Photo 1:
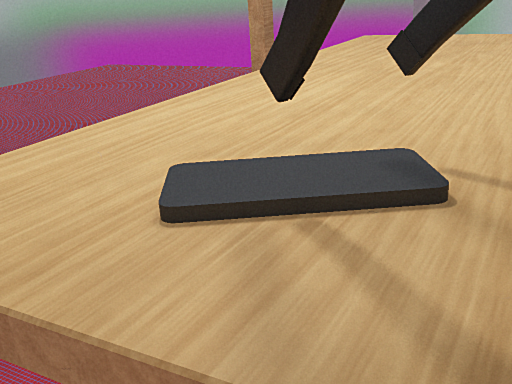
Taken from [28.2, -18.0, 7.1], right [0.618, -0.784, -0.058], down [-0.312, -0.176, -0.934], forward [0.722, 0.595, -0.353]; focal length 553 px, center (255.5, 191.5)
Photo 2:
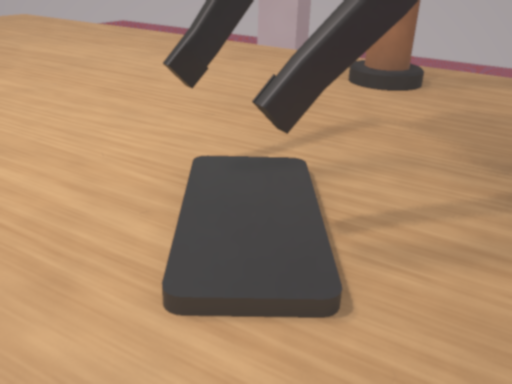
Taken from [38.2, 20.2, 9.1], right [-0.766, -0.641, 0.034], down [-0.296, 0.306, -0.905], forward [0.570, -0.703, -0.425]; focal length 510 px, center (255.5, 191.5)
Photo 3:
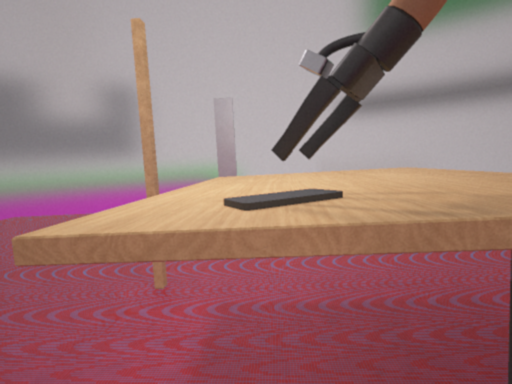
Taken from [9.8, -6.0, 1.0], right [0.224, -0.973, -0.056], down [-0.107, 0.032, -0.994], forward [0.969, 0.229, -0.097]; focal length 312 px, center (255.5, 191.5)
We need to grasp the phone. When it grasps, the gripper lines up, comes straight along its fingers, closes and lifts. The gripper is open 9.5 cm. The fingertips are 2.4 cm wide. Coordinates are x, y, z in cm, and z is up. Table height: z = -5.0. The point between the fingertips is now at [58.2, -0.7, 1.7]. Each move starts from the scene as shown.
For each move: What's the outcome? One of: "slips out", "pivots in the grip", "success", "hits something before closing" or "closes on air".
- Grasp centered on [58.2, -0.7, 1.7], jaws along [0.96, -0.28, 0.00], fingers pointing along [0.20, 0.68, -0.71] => closes on air
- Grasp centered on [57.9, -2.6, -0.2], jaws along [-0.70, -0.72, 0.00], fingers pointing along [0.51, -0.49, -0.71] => closes on air
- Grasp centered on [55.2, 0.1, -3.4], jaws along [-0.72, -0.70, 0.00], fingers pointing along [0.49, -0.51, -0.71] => success
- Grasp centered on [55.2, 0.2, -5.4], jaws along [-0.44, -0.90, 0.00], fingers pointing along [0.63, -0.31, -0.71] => hits something before closing
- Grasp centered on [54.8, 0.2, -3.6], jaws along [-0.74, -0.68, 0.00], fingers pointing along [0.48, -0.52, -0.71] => success
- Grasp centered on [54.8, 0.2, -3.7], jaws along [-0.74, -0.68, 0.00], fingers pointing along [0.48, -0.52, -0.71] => success
